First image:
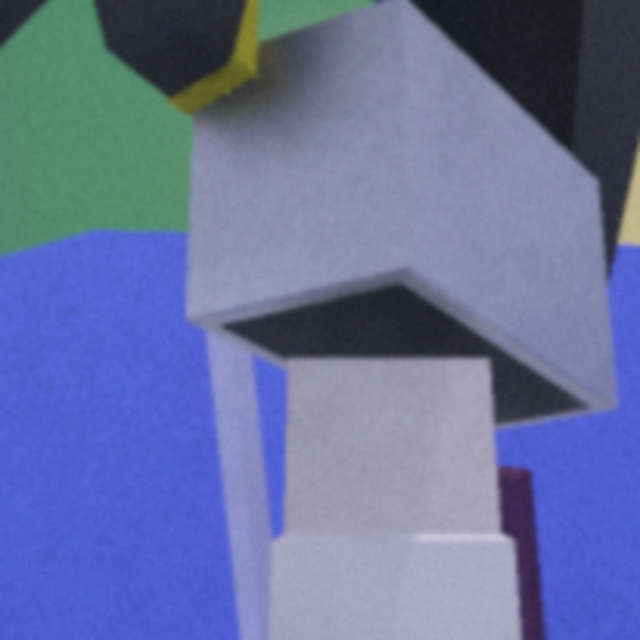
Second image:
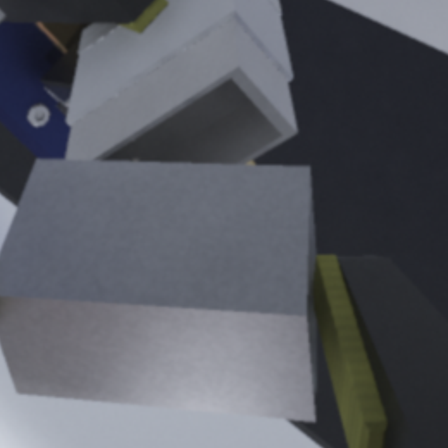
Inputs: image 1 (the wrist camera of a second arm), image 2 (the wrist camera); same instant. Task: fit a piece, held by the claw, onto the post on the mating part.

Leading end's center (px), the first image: (419, 370)
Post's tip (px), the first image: (383, 461)
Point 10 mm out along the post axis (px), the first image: (381, 336)
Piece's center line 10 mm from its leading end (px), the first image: (415, 240)
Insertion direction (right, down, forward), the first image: [0.00, 0.81, -0.59]
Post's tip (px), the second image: (177, 156)
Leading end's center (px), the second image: (177, 210)
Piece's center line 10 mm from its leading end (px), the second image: (164, 280)
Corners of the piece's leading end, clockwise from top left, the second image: (37, 157), (309, 164), (317, 264), (62, 250)
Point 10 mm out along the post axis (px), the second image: (176, 212)
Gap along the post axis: 6.1 mm
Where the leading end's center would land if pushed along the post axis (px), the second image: (177, 177)
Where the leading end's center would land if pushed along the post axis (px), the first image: (422, 449)

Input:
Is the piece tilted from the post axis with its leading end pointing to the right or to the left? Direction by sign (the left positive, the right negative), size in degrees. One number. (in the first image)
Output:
0

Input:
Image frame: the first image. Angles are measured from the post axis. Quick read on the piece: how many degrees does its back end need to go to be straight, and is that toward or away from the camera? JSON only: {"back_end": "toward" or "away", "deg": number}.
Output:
{"back_end": "away", "deg": 10}

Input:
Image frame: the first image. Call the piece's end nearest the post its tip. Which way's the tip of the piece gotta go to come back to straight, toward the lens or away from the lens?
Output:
Toward

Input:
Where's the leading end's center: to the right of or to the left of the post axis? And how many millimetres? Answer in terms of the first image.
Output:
Right, 2.7 mm

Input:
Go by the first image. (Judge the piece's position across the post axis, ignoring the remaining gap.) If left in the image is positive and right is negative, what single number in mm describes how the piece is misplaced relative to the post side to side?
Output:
-2.7 mm

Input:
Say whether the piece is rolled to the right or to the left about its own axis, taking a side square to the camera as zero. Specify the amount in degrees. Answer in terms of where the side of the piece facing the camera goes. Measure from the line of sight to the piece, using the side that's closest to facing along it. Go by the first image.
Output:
Left, 28°

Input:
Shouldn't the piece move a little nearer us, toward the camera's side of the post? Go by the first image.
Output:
No

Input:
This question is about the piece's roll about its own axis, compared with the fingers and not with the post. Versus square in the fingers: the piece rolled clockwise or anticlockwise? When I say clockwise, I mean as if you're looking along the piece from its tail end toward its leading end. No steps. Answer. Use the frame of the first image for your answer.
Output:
Anticlockwise

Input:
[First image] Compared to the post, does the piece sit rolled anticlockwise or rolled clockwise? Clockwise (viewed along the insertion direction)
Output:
Clockwise

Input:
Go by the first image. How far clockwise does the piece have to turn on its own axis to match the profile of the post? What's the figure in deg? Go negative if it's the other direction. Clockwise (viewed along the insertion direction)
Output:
-31
